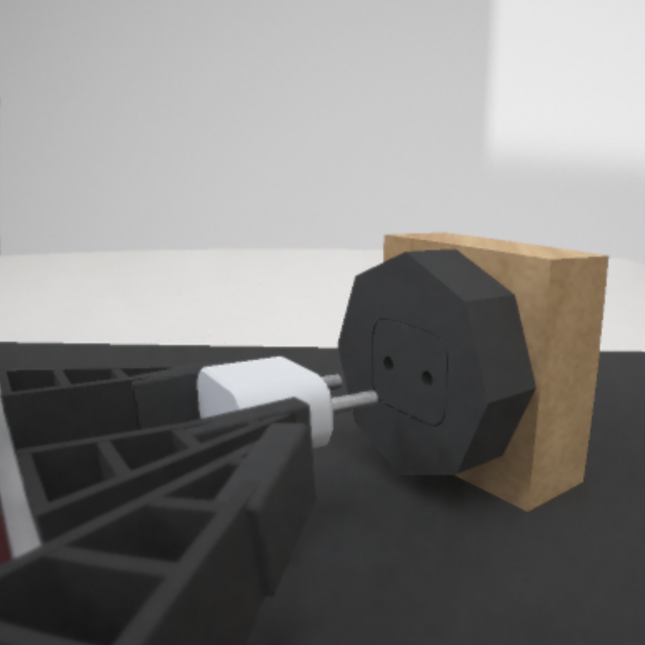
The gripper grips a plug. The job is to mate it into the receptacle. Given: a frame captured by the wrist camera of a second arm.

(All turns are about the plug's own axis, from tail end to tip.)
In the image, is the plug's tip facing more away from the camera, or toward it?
Away
